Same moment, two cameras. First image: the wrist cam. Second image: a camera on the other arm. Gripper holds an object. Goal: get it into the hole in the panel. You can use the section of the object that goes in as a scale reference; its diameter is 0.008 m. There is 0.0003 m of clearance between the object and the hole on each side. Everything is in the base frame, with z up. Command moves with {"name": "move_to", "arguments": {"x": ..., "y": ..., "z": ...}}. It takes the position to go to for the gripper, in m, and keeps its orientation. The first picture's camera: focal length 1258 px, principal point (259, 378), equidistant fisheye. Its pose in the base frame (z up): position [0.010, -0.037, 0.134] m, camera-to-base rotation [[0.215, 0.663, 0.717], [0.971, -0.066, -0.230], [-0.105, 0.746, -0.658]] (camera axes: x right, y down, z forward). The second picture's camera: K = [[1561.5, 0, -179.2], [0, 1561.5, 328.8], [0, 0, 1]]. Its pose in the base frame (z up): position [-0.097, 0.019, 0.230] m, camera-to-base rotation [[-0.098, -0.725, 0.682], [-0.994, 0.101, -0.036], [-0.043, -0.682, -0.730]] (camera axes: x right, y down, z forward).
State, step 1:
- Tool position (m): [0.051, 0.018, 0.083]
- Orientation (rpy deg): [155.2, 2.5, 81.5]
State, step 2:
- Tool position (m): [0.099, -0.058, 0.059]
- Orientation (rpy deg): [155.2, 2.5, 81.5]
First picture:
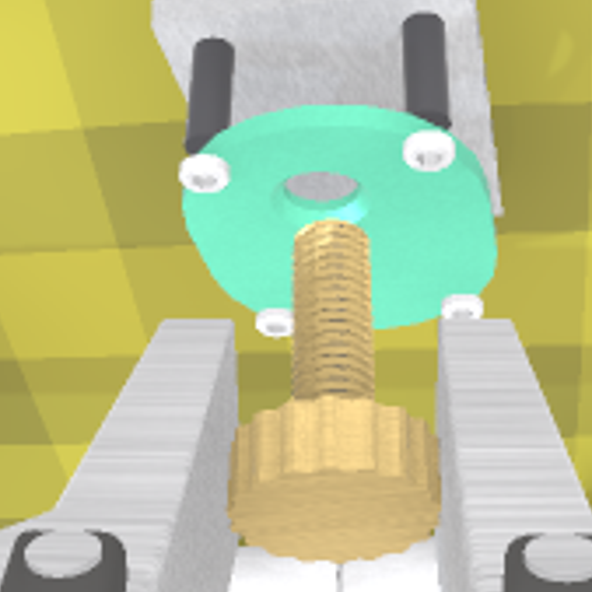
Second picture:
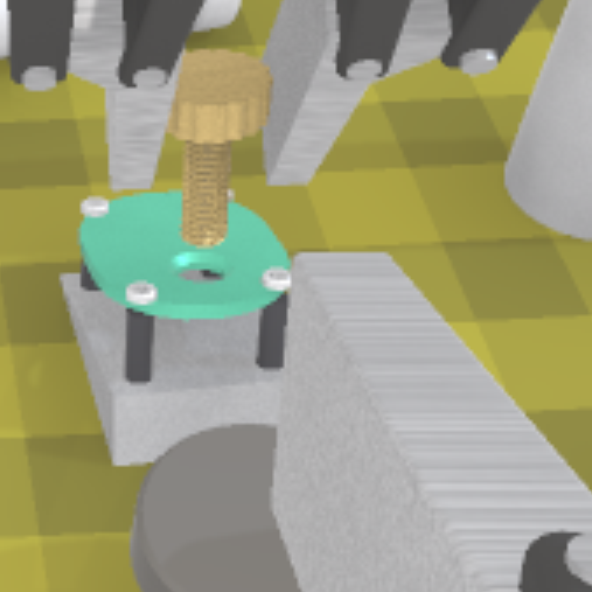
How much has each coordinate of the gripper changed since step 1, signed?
[0.048, -0.076, -0.024]
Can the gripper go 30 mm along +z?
{"name": "move_to", "arguments": {"x": 0.099, "y": -0.058, "z": 0.089}}
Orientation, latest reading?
[155.2, 2.5, 81.5]
